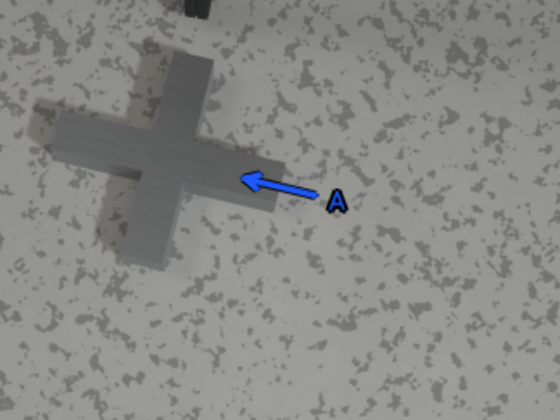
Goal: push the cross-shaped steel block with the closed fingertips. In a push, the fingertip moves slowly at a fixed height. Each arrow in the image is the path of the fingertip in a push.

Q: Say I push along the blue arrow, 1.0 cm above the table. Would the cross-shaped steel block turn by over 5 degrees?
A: No
